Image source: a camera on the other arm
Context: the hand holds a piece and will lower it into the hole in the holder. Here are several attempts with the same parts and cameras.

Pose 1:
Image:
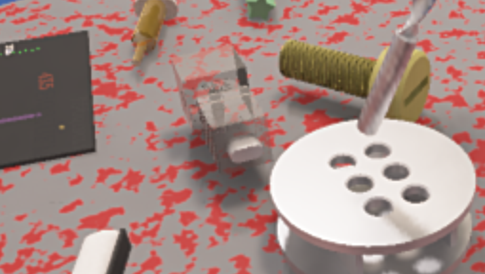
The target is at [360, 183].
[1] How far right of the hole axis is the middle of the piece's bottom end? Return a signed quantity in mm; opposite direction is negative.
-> 3.2

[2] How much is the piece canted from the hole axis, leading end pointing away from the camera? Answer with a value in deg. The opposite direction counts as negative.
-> 4
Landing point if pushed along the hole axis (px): [367, 176]
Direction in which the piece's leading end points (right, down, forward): [-0.35, 0.62, 0.70]

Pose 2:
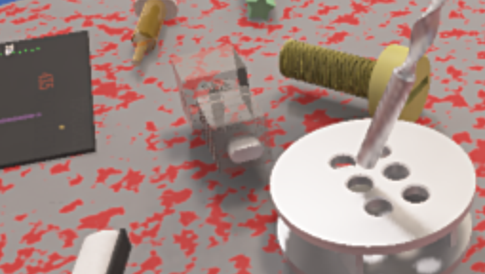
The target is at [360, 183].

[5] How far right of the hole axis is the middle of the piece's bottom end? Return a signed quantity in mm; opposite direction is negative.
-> 2.2

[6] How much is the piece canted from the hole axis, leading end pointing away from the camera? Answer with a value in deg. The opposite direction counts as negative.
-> 3
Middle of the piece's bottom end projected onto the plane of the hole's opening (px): [365, 181]
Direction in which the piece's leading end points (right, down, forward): [-0.35, 0.64, 0.69]

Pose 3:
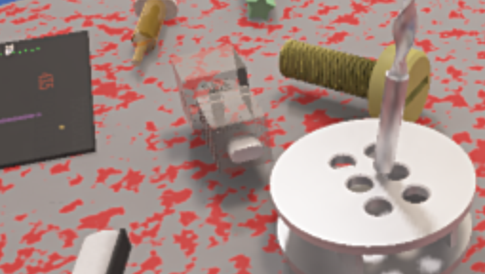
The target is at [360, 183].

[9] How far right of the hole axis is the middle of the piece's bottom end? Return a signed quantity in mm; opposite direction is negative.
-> 9.3

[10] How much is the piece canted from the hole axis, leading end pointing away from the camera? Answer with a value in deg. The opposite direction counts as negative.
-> 0
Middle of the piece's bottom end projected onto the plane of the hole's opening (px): [382, 172]
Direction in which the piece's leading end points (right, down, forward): [-0.13, 0.71, 0.70]
